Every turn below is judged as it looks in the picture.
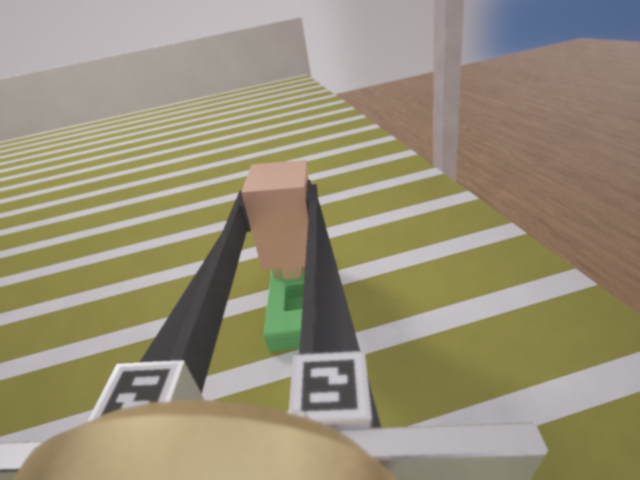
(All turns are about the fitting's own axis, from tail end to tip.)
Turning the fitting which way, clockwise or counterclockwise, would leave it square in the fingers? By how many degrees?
0°
